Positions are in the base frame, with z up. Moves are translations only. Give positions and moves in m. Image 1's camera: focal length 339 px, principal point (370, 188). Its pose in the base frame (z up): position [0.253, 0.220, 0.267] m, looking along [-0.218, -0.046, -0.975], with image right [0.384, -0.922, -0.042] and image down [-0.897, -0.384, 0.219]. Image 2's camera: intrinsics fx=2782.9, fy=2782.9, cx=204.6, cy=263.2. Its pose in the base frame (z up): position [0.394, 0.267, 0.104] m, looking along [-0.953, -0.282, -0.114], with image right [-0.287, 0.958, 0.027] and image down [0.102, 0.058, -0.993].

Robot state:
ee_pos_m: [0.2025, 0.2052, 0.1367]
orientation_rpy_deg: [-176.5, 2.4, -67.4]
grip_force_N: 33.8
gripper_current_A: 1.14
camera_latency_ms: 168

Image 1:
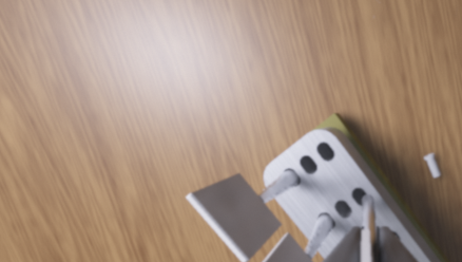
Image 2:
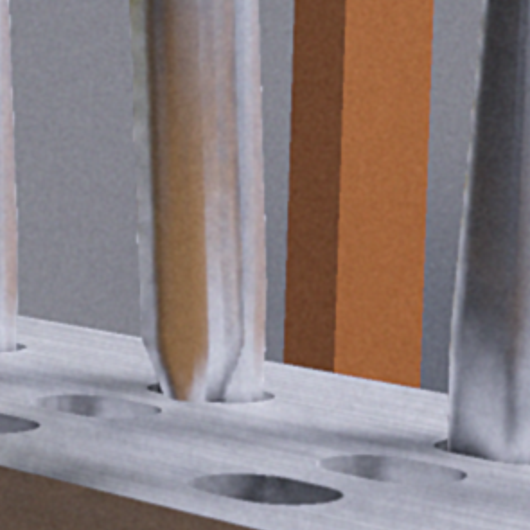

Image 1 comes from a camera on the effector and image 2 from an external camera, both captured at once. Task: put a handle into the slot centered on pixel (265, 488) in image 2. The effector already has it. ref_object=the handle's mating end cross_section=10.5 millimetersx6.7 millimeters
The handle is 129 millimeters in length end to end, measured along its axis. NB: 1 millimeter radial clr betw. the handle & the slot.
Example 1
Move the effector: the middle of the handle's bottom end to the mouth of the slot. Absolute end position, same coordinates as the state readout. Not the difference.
[0.2014, 0.2104, 0.1300]
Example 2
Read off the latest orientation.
[-176.5, 2.4, -67.4]
